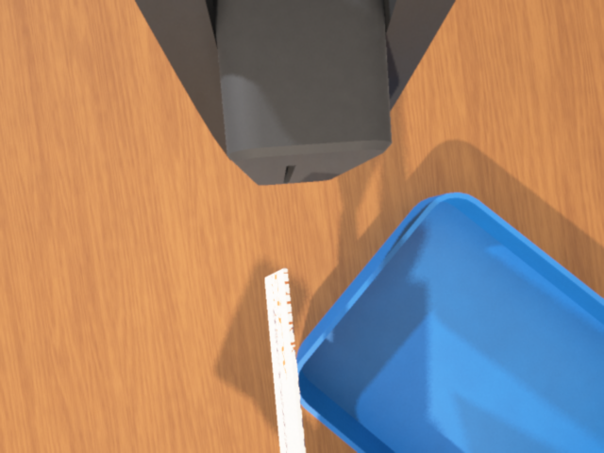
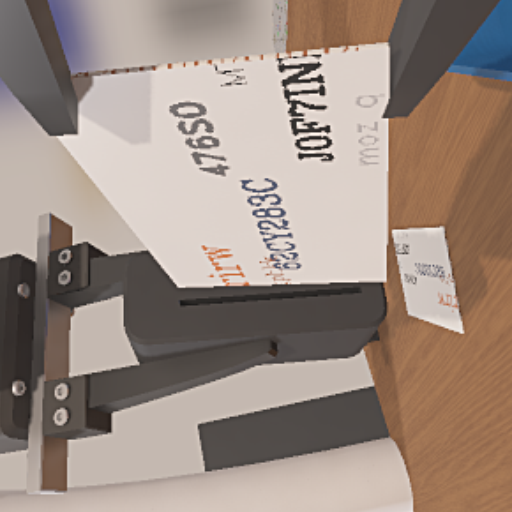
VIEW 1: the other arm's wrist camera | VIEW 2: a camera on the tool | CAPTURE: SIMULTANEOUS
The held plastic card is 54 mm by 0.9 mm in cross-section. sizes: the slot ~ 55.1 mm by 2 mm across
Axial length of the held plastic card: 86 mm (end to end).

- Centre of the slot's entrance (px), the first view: [287, 176]
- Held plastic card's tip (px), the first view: [273, 274]
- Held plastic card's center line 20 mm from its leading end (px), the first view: [279, 345]
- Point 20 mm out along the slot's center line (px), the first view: [293, 245]
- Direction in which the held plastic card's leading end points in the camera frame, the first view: [-0.11, -0.98, 0.16]
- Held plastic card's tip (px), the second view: [279, 283]
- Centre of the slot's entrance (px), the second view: [271, 296]
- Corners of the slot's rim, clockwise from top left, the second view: [180, 299], [359, 286], [360, 293], [181, 306]
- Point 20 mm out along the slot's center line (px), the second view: [276, 270]
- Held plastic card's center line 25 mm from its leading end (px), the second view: [263, 243]
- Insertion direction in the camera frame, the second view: [-0.04, 0.42, 0.91]
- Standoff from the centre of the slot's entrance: 28 mm
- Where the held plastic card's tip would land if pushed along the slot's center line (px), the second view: [271, 317]
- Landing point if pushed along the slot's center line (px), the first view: [264, 178]
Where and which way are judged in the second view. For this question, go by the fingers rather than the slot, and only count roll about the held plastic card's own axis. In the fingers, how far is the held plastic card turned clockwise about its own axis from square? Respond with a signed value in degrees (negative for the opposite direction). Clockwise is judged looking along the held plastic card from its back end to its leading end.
+8
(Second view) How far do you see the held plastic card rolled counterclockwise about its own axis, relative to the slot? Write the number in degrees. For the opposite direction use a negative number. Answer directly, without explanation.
-8
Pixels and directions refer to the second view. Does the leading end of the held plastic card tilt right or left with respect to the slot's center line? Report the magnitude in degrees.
13° right
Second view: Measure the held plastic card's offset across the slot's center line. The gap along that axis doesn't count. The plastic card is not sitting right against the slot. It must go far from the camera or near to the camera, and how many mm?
Far from the camera, by 6 mm.
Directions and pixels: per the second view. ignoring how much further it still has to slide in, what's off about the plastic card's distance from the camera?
it's too close
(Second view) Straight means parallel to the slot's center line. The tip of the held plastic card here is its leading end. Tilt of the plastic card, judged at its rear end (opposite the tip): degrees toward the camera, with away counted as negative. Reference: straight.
3°
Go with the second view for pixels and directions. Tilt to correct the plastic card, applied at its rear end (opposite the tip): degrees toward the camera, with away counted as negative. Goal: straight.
-3°
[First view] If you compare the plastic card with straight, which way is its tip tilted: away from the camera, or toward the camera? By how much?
Away from the camera, 13 degrees
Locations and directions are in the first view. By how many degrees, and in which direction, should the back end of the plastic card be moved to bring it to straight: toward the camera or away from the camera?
13°, away from the camera
